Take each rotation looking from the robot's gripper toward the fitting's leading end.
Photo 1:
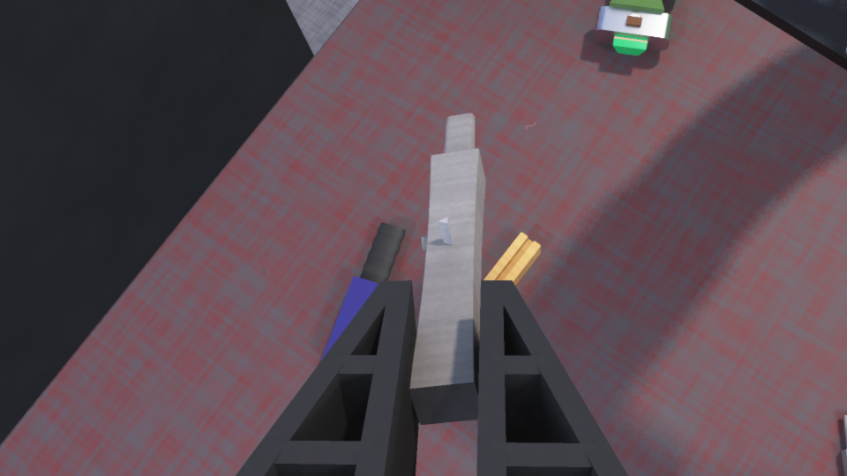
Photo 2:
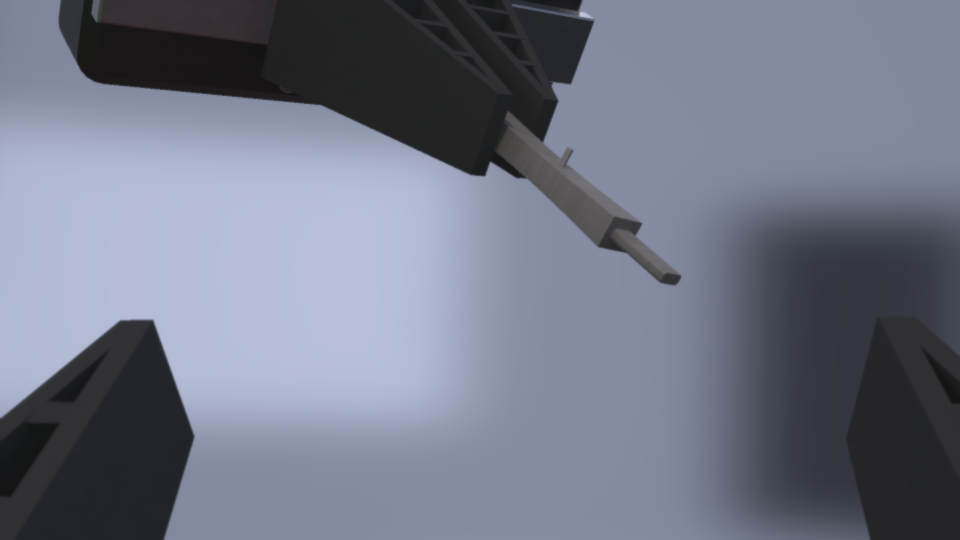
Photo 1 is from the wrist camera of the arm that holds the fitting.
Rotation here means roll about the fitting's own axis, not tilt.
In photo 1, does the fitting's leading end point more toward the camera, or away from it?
away
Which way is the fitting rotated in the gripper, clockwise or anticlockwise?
anticlockwise
